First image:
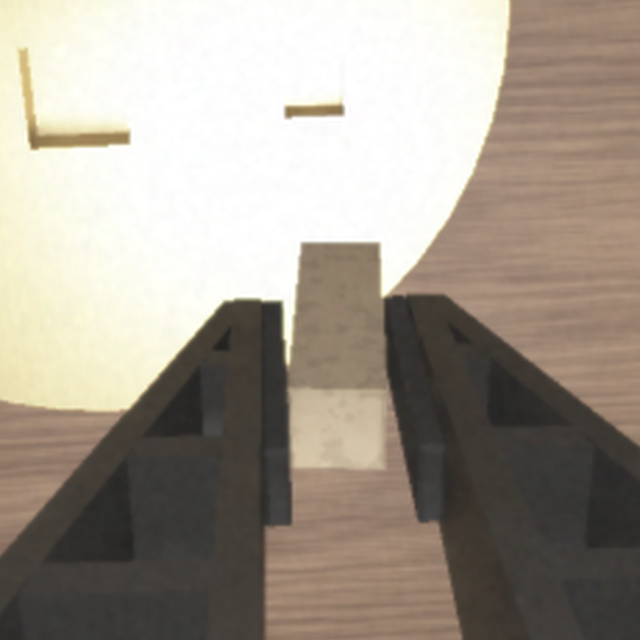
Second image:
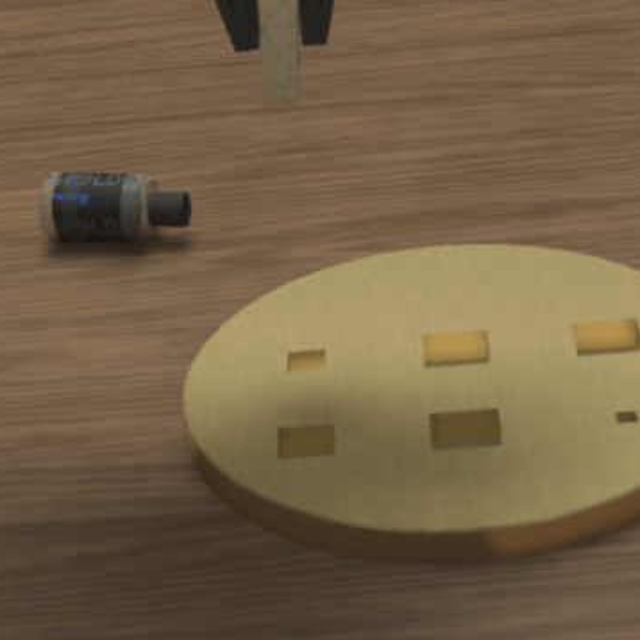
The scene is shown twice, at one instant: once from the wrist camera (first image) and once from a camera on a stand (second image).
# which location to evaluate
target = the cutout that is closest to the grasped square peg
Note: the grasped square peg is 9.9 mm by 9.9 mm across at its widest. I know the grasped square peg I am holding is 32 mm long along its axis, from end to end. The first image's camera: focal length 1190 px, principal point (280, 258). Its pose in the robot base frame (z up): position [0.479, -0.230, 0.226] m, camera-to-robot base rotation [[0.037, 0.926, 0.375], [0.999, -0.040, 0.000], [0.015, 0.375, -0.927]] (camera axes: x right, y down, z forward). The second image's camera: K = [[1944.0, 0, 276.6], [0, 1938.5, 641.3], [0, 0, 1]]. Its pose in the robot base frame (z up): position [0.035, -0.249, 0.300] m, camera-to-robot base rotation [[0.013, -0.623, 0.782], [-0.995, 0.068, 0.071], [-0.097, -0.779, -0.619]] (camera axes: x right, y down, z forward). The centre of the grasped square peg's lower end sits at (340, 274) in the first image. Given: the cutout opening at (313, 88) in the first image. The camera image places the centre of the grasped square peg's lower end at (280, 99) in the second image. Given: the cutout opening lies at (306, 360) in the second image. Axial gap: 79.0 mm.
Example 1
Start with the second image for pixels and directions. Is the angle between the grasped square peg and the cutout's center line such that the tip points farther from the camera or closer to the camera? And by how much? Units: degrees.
6.3° closer
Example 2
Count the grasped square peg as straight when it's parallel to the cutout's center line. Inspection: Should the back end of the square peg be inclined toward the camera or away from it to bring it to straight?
The back end should be inclined 6.3° toward the camera.
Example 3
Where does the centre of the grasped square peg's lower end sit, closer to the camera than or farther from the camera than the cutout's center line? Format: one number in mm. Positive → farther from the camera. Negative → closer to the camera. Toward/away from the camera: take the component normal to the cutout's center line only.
3.9
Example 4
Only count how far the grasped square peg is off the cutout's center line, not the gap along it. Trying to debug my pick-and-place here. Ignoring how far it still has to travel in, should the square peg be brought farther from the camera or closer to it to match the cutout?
Closer
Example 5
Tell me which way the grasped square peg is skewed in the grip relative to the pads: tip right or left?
Left
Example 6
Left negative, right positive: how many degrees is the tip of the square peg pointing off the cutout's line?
-4.7°
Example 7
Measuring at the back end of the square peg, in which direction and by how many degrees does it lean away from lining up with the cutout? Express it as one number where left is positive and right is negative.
-4.7°
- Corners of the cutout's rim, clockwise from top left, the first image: (281, 59), (343, 56), (344, 116), (283, 119)
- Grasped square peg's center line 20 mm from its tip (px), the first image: (338, 364)
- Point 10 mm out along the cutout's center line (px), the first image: (315, 102)
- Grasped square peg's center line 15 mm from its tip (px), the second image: (279, 43)
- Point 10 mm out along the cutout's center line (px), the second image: (303, 330)
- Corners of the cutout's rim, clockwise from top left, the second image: (287, 352), (325, 349), (325, 368), (287, 371)
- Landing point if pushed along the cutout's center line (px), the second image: (306, 353)
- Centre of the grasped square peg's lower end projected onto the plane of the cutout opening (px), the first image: (314, 109)
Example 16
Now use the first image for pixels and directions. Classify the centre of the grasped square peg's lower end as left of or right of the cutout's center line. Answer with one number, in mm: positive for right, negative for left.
0.2
